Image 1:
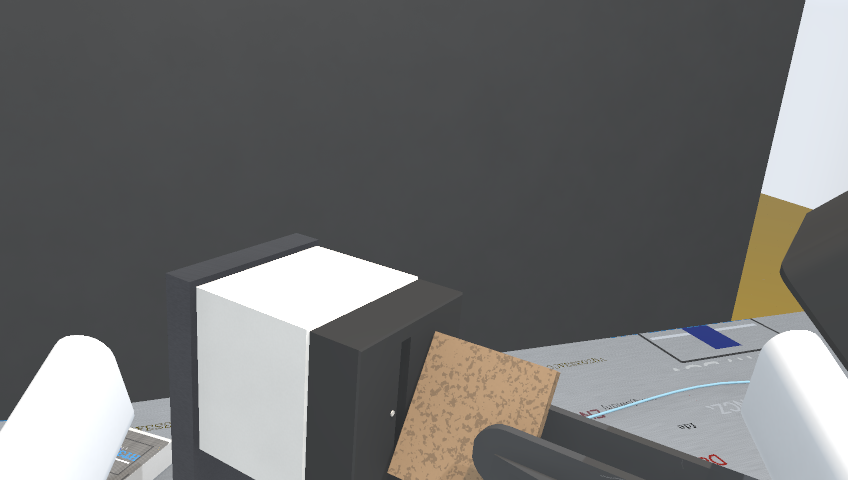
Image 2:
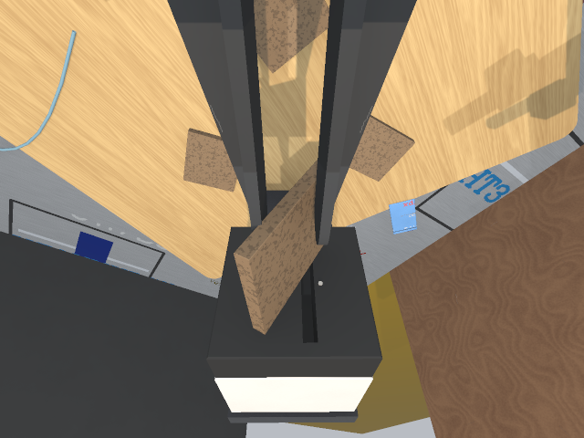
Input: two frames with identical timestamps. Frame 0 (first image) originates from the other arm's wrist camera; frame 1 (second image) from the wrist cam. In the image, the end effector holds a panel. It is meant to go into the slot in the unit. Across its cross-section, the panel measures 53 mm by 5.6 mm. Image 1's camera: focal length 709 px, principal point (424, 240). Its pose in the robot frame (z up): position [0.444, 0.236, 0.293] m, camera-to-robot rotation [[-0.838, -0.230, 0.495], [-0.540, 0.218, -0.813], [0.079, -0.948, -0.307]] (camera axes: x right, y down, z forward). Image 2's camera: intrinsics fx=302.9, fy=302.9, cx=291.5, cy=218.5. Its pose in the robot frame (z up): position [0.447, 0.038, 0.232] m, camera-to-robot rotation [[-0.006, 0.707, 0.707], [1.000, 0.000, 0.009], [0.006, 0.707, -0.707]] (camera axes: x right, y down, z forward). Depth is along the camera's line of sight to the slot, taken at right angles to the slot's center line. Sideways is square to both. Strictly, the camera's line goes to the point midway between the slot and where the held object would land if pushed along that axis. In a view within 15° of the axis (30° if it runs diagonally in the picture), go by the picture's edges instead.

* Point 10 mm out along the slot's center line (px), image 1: (424, 416)
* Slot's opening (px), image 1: (401, 406)
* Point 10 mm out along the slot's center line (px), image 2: (308, 270)
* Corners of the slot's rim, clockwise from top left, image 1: (401, 342), (411, 336), (400, 465), (391, 473)

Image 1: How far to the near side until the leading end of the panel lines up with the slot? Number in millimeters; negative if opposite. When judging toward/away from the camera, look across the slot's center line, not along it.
5.5

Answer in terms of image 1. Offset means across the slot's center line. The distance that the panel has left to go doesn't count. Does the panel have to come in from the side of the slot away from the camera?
Yes

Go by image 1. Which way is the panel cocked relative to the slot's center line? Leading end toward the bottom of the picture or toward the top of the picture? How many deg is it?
Down, 1°
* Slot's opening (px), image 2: (307, 283)
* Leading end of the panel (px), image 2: (292, 281)

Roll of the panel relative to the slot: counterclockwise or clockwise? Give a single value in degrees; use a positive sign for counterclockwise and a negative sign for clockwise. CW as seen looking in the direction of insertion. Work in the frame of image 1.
-30

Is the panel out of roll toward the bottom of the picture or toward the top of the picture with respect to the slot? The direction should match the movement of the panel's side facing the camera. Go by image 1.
Up

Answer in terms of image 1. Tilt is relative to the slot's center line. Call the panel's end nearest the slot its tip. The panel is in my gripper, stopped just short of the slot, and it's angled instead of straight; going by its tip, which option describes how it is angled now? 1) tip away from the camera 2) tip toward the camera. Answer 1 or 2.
2
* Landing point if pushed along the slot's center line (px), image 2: (292, 282)

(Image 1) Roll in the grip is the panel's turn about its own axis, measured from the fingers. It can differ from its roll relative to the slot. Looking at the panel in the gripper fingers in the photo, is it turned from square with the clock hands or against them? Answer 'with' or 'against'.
with

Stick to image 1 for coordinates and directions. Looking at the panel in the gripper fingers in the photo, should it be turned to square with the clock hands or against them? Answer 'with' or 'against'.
against
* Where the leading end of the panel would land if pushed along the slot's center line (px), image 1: (411, 399)
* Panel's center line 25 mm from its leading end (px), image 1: (475, 424)
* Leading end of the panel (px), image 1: (414, 401)

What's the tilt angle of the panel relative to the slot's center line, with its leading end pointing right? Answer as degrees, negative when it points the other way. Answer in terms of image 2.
2

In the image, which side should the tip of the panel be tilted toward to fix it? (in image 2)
Left
